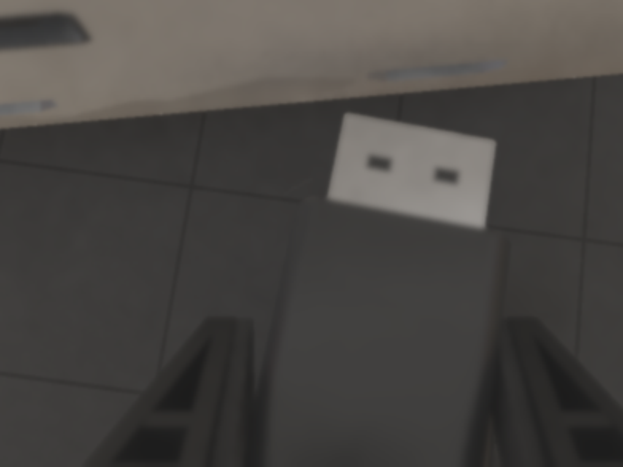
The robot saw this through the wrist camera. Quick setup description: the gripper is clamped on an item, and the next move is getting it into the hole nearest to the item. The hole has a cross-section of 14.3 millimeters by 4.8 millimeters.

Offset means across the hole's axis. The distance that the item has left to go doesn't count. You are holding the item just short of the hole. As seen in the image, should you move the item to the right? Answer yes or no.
Yes
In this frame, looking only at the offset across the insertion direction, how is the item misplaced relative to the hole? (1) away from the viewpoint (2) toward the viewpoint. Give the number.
2
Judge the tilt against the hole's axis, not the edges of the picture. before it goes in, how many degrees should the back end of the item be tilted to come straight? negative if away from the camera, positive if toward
-11.1°
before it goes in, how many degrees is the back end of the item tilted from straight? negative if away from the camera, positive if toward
+11.1°
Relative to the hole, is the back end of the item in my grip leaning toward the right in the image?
No
